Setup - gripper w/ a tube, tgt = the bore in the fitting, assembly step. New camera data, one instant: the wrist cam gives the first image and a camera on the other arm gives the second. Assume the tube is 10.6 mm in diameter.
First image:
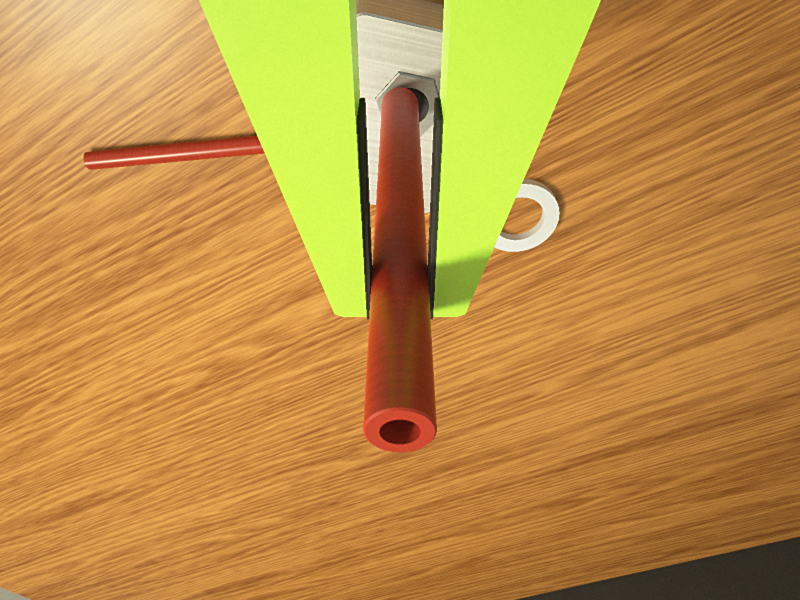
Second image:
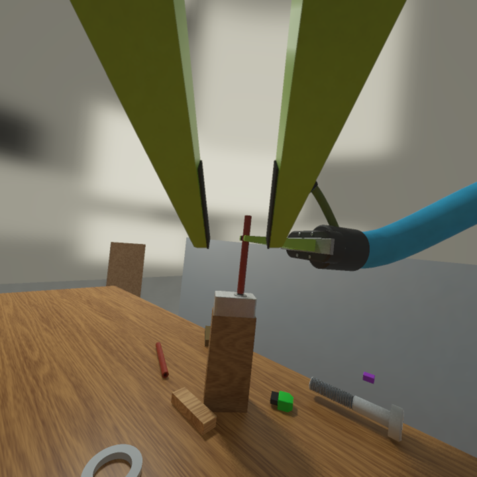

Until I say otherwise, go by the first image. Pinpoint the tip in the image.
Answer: (399, 105)
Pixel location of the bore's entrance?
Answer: (409, 106)
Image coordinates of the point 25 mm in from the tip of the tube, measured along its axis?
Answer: (399, 145)
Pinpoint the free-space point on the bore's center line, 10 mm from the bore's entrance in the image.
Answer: (410, 121)
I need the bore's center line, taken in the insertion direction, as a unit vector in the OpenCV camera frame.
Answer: [0.00, -0.66, 0.75]
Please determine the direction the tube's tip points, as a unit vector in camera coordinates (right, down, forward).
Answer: [0.00, -0.66, 0.75]
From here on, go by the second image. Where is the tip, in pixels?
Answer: (240, 293)
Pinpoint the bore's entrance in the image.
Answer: (240, 294)
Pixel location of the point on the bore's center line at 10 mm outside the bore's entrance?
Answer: (241, 287)
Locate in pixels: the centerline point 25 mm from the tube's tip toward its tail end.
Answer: (242, 276)
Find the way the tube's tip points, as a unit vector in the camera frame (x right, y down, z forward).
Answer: [-0.10, 0.99, -0.01]
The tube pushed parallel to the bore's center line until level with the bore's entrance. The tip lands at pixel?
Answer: (240, 294)
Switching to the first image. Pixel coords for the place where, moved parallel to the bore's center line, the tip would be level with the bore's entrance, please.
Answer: (399, 103)
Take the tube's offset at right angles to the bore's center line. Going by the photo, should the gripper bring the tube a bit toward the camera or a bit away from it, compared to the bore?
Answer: A bit away from the camera, 1.1 mm.
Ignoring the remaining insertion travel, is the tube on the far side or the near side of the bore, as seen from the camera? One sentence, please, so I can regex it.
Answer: It is on the near side.
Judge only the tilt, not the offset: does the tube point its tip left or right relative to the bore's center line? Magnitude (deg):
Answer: 0°
